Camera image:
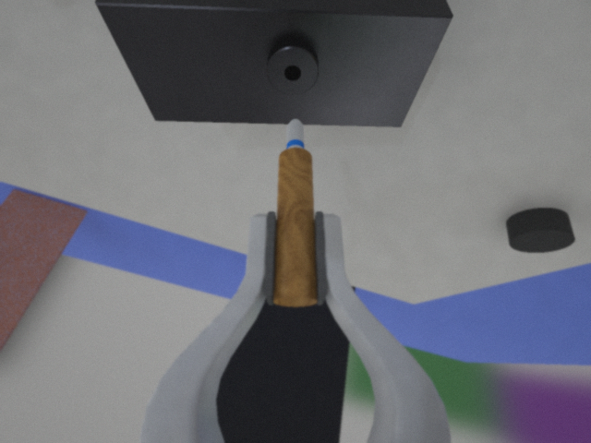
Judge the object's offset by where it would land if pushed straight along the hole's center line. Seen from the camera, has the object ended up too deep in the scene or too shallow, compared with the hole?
Too deep
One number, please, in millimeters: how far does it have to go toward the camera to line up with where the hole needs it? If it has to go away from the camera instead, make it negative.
+6.0 mm
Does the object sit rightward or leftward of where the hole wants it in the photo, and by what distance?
Rightward, 1.1 mm
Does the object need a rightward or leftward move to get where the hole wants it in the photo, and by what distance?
Leftward, 1.1 mm
